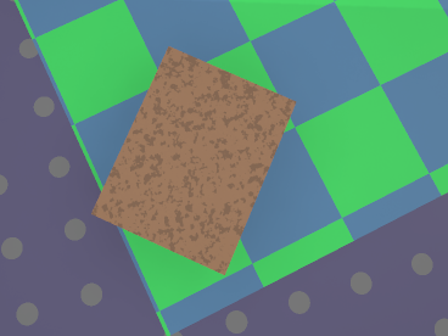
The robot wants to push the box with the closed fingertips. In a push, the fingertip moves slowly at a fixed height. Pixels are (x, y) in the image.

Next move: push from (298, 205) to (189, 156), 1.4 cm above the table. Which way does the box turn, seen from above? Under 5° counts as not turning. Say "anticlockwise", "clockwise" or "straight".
straight
